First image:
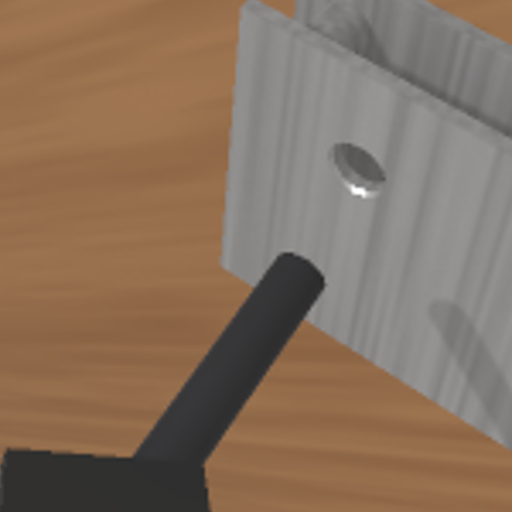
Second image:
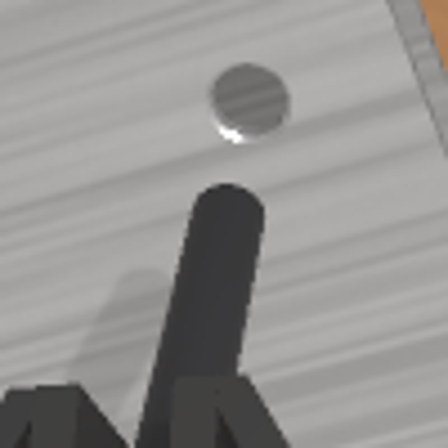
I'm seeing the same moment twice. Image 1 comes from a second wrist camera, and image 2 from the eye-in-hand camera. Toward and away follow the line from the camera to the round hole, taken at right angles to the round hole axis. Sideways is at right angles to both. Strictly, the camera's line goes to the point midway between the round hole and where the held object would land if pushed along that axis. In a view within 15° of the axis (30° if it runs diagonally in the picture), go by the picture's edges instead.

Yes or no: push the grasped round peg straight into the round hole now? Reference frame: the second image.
No. Tilt the grasped round peg's tail end 3° left and 4° towards the camera, pivoting on its tip. Move the grasped round peg 1 mm left and 2 mm towards the camera. Then guide it straight in.
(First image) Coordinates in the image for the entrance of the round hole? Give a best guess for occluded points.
[356, 170]
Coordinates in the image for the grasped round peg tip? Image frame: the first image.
[300, 273]
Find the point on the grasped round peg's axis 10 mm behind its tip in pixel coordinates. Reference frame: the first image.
[235, 364]
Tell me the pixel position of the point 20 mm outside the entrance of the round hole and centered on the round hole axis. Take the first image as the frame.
[216, 327]
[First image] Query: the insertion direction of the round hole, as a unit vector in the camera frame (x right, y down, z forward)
[0.59, -0.57, 0.57]
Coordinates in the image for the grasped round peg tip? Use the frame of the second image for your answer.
[228, 215]
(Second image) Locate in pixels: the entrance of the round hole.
[248, 103]
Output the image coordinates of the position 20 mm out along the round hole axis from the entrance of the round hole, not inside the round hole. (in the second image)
[199, 252]
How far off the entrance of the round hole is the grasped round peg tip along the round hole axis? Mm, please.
12 mm
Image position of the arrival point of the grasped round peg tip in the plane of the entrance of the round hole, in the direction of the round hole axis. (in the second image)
[254, 132]
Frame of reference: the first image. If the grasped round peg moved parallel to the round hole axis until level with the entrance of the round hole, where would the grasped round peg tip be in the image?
[377, 185]
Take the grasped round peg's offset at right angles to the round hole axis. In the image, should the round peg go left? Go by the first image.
Yes
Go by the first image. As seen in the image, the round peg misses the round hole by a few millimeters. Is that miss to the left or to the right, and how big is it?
To the right, 2 mm
